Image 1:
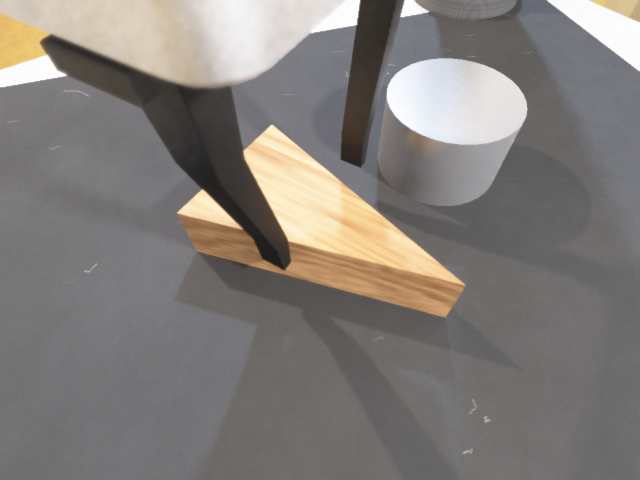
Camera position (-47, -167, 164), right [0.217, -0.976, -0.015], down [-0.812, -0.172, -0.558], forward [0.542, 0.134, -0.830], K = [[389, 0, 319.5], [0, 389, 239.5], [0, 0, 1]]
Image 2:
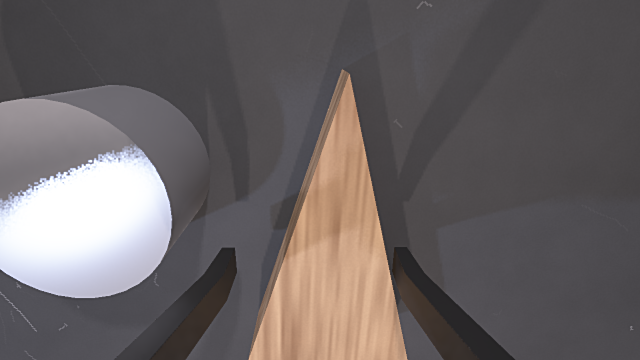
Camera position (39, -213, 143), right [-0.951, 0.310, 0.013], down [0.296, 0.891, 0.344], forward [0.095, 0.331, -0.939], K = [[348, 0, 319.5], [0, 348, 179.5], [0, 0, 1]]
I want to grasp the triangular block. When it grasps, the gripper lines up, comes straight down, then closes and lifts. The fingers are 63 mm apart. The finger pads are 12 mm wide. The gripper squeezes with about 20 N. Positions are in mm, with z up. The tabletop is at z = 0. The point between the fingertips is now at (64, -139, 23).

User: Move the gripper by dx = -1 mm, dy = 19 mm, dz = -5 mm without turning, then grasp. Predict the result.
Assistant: It's held firmly, and lifts cleanly.

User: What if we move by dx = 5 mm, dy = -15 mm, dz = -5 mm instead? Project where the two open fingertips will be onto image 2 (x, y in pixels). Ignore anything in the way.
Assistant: (213, 227) and (370, 227)

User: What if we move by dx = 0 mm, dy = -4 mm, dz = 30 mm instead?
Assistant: (210, 301) and (409, 300)

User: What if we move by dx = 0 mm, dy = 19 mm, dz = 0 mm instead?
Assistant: (253, 297) and (403, 296)
